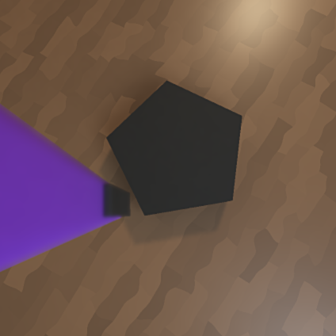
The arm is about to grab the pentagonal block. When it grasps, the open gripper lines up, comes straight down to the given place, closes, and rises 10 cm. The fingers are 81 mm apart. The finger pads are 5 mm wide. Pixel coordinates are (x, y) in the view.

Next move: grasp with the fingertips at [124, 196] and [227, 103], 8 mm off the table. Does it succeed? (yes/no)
yes
